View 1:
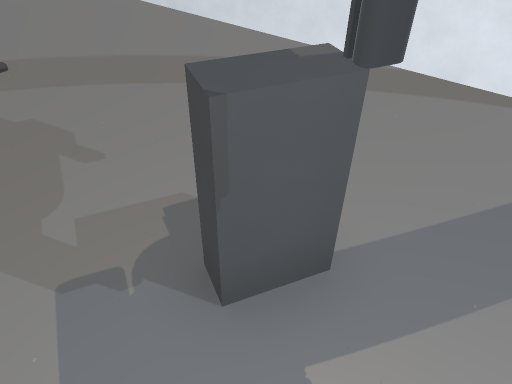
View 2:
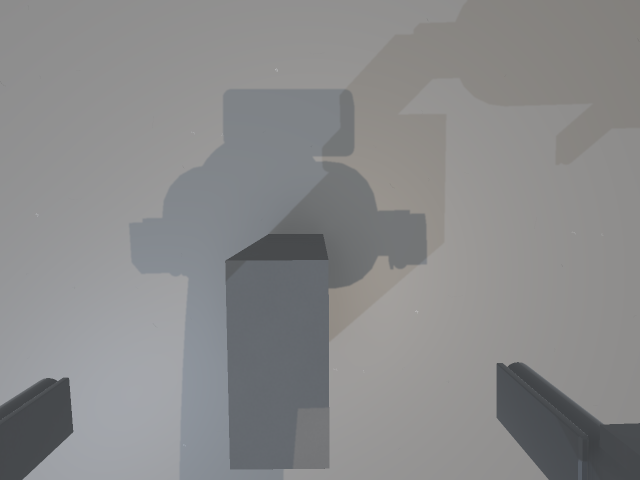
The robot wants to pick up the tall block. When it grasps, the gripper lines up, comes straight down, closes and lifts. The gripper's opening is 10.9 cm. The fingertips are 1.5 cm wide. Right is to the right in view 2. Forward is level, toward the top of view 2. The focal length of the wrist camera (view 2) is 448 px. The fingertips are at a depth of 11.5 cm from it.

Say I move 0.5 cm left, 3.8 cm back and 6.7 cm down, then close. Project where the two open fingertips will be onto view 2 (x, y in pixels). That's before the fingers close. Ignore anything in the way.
[153, 422] and [417, 413]

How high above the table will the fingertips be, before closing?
7.7 cm

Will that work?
Yes.
